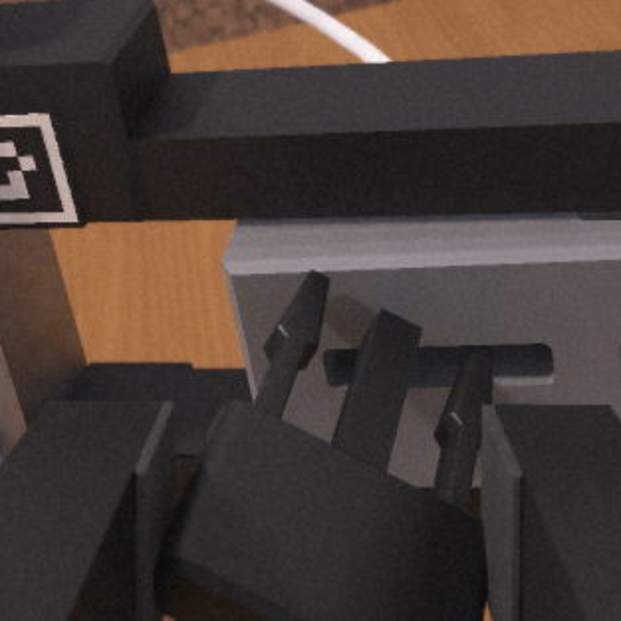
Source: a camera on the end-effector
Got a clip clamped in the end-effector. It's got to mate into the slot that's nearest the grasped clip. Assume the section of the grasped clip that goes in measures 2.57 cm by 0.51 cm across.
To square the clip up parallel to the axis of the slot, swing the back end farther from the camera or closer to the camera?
Closer

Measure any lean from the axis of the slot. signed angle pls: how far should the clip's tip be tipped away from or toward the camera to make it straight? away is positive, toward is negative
+4.7°

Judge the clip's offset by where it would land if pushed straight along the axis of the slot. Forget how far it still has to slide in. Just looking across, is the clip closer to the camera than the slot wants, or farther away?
closer

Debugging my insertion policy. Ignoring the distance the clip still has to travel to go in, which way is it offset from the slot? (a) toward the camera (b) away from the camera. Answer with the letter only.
a

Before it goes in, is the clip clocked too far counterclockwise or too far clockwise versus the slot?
clockwise

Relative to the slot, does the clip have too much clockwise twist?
Yes.

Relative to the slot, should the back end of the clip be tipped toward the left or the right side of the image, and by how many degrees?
Toward the right side, 4.9 degrees

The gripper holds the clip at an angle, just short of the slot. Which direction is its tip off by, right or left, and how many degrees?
Right, 4.9 degrees

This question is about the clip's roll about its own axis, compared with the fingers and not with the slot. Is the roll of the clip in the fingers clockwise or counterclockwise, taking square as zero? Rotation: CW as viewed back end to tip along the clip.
Clockwise
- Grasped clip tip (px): (393, 329)
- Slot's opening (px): (437, 367)
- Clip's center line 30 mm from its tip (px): (333, 546)
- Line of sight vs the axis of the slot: 39.9 degrees
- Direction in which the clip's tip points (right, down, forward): [0.24, -0.50, 0.83]
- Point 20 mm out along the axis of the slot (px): (424, 495)
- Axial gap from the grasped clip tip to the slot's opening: 1.4 mm
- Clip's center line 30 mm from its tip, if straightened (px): (362, 533)
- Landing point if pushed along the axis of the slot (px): (394, 321)
